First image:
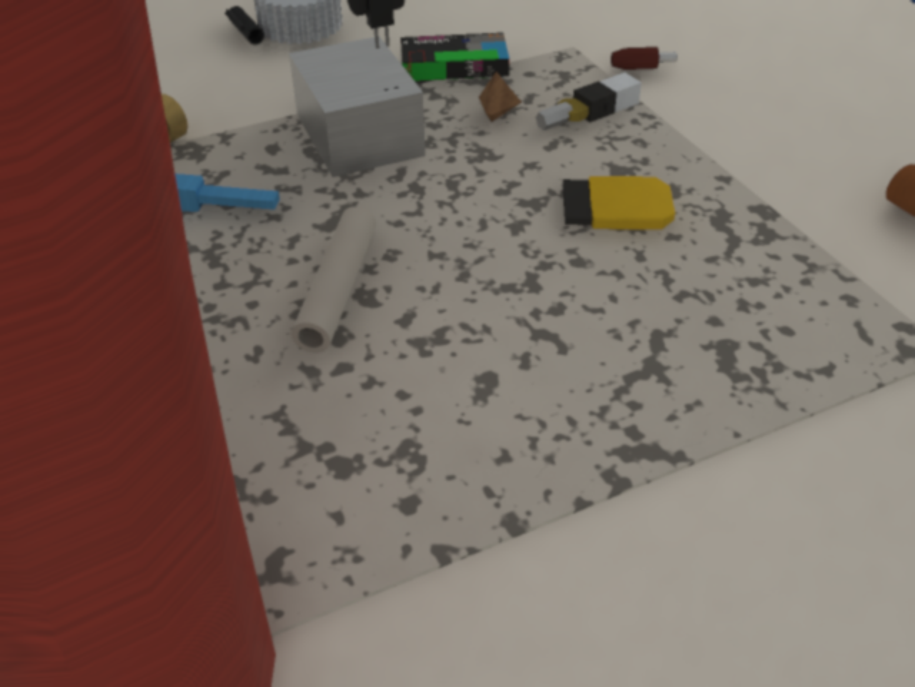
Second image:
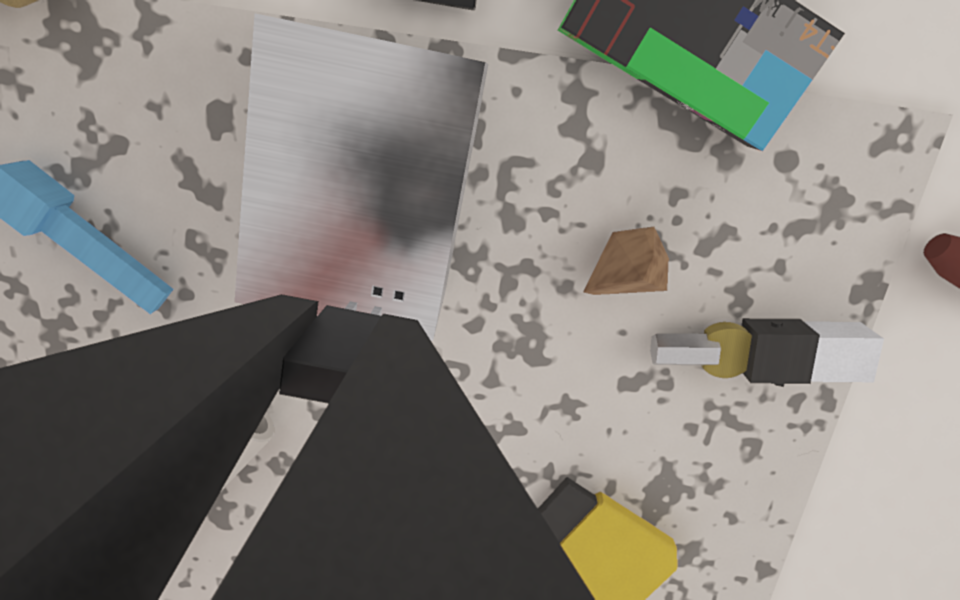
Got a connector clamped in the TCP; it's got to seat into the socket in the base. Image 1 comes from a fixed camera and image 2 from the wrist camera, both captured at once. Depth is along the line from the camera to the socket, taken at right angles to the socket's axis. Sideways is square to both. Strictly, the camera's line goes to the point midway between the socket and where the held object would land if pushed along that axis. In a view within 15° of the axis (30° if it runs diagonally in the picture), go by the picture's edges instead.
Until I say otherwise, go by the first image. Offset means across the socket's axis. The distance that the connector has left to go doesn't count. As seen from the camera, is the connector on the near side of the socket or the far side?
far
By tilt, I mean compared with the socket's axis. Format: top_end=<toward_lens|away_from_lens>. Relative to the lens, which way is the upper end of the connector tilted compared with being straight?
top_end=away_from_lens
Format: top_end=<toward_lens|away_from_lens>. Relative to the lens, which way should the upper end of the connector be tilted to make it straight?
top_end=toward_lens
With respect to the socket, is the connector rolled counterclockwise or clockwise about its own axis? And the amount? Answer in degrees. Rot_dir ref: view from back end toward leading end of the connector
0°
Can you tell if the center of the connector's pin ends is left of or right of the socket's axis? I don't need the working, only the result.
Left
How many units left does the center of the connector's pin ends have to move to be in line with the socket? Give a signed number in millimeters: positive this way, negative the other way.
-2.8
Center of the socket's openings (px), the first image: (391, 88)
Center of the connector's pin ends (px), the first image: (382, 46)
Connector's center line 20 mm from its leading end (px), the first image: (379, 4)
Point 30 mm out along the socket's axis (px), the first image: (387, 27)
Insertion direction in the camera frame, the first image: [0.01, 0.73, 0.68]
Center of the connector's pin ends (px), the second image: (365, 307)
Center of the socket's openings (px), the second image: (387, 293)
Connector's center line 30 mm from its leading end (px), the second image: (328, 367)
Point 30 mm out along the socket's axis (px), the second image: (361, 345)
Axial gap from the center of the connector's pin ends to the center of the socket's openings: 19.6 mm
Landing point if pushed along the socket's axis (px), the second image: (382, 278)
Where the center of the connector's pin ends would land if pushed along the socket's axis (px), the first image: (385, 85)
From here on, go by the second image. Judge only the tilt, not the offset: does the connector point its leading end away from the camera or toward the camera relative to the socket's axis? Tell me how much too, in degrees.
Away, 2°
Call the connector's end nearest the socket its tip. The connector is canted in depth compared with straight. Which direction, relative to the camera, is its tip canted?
Away from the camera
